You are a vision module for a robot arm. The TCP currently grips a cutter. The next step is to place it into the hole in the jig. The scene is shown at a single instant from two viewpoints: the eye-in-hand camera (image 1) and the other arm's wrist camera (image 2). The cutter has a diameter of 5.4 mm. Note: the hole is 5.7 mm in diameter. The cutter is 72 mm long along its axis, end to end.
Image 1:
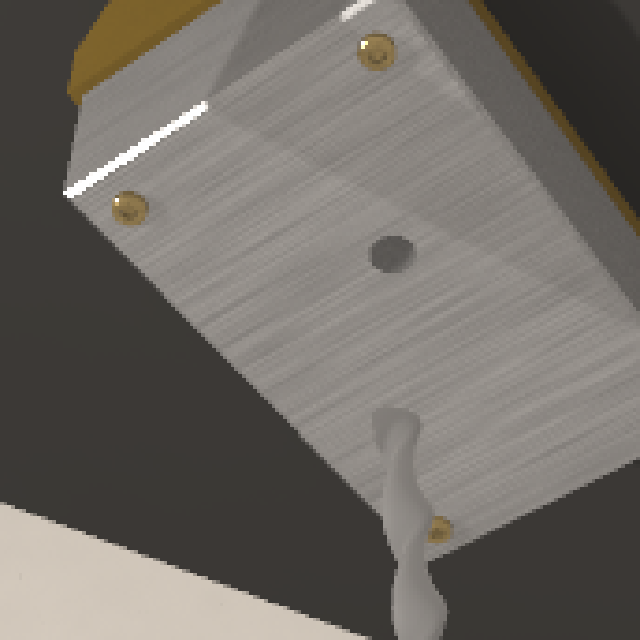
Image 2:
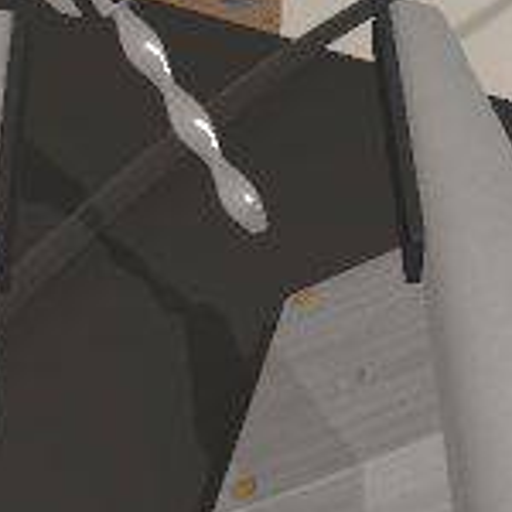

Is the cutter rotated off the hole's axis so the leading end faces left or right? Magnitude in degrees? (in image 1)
Left, 4°

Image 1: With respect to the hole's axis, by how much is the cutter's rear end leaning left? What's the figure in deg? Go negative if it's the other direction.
-4
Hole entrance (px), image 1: (392, 254)
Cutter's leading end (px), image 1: (396, 416)
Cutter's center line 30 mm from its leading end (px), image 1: (420, 620)
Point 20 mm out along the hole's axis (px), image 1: (395, 361)
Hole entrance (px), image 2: (349, 380)
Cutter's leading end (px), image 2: (258, 228)
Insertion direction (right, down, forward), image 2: [0.50, 0.86, 0.08]
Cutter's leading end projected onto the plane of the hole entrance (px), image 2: (349, 380)
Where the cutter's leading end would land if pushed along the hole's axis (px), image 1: (392, 255)

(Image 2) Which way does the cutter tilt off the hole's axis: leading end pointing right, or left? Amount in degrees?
Right, 2°

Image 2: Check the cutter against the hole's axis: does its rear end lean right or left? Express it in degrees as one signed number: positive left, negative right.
+2
